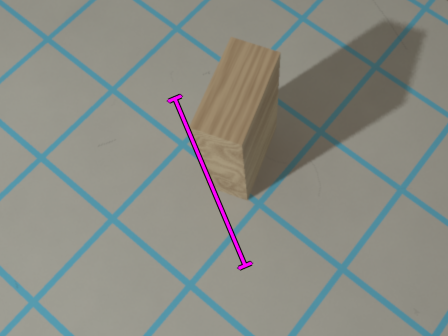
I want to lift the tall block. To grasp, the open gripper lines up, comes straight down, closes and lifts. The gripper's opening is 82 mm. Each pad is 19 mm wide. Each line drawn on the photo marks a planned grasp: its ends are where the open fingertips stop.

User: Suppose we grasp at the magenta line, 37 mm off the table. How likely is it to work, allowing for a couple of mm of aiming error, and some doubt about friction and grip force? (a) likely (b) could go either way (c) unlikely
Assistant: c
